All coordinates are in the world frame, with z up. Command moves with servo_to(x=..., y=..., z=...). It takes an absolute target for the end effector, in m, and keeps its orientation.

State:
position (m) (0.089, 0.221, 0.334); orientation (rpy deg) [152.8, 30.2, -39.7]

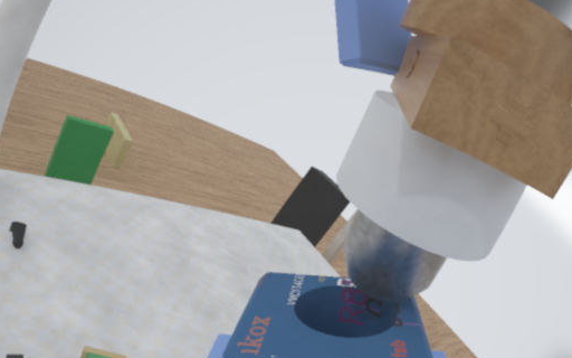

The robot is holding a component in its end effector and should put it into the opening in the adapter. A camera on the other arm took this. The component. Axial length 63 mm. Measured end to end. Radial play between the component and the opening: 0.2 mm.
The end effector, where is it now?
(0.089, 0.221, 0.334)
